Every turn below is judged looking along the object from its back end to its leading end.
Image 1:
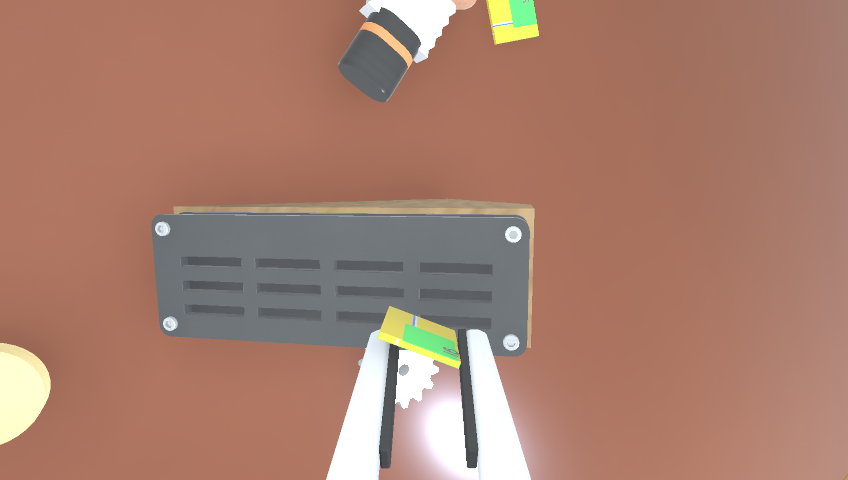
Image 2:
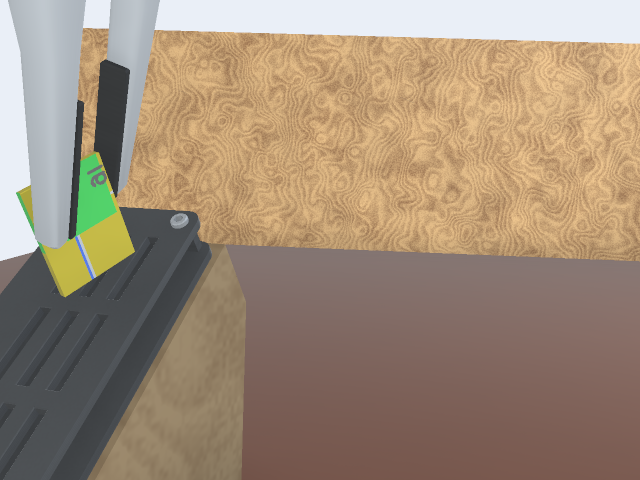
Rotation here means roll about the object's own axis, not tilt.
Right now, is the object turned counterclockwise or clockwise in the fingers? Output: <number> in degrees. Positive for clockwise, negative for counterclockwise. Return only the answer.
21

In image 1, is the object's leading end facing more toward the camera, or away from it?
away

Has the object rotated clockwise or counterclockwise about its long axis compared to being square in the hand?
clockwise
